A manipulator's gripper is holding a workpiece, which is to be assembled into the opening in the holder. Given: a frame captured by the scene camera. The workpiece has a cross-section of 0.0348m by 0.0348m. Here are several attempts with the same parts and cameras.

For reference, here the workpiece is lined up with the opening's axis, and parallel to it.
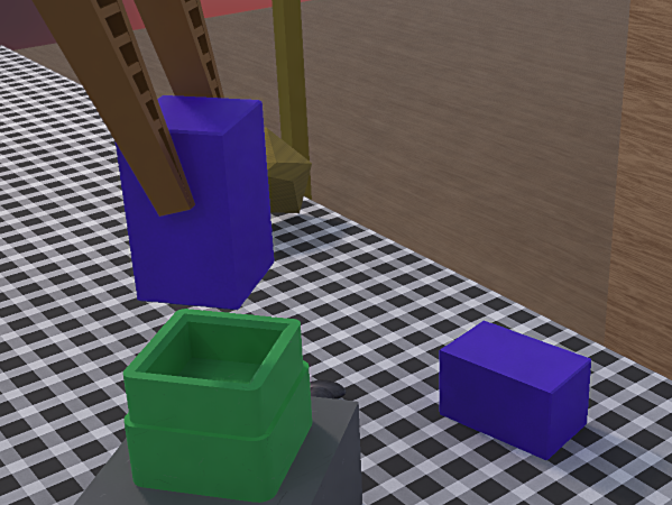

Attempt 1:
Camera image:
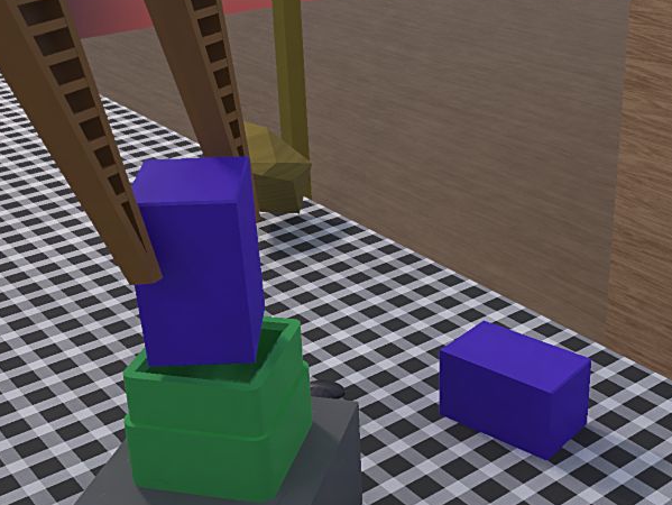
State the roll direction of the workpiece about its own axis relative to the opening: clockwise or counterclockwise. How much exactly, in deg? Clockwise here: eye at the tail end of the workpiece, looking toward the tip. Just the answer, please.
Counterclockwise, 13.6 deg

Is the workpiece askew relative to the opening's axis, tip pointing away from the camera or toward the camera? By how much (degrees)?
Away, 3.1 deg

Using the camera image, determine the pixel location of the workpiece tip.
(209, 337)

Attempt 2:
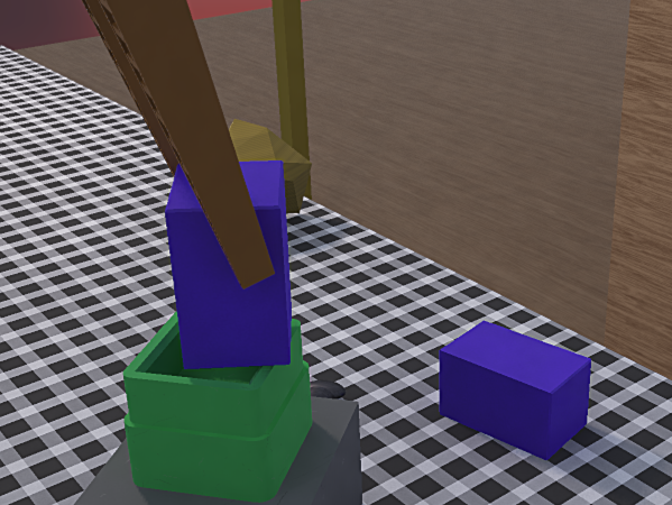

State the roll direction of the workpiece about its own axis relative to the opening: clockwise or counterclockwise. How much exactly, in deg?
Counterclockwise, 17.0 deg

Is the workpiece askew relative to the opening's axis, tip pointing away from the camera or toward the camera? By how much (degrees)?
Away, 4.5 deg

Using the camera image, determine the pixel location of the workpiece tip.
(240, 338)
